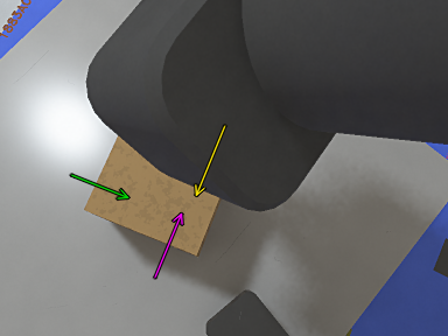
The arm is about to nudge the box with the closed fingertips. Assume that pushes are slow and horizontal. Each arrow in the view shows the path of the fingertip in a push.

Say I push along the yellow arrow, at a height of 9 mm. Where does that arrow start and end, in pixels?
From (224, 125) to (196, 195)

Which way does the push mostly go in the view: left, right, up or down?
down

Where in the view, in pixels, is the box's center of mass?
(164, 194)

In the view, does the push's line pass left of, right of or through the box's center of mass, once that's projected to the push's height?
Right of it

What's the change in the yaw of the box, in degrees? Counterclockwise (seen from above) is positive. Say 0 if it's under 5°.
-38
